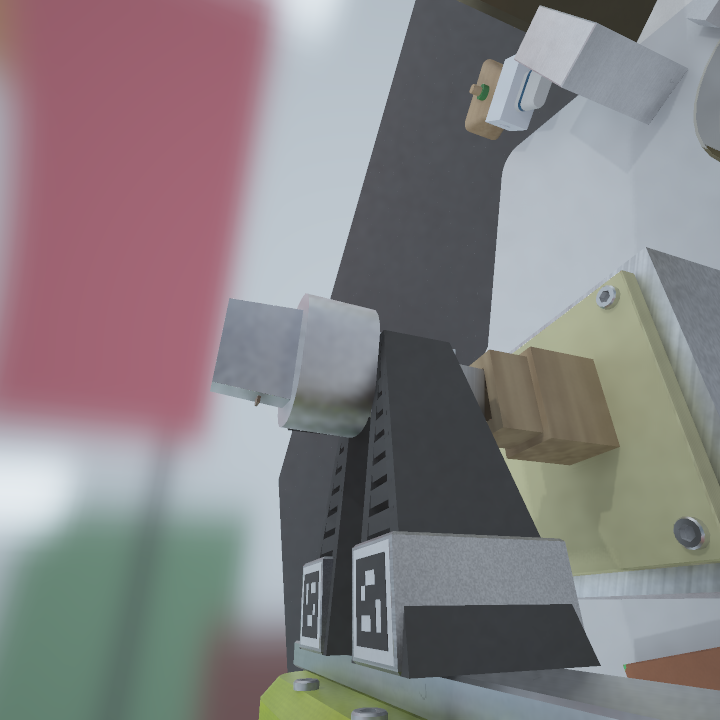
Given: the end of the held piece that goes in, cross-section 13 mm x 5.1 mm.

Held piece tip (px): (478, 396)
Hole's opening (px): (480, 397)
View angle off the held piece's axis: 57 degrees
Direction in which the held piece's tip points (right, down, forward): [0.93, 0.19, 0.30]
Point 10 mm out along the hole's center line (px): (446, 391)
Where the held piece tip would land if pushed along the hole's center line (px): (480, 396)
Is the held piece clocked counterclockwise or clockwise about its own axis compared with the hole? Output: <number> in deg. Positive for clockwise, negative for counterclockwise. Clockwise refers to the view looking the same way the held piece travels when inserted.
11
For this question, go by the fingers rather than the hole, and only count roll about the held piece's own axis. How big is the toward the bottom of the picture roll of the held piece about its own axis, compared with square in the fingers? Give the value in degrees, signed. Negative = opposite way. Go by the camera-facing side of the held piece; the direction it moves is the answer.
11
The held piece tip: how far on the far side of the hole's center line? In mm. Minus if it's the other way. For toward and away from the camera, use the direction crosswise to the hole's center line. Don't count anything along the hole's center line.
0.1
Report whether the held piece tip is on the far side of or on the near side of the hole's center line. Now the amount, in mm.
Far side, 0.1 mm
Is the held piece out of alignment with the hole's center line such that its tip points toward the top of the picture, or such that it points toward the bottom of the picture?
Down
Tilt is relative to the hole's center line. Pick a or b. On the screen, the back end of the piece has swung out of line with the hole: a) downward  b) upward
b
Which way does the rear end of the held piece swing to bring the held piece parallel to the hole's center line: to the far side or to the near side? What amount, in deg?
0 degrees
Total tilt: 2 degrees
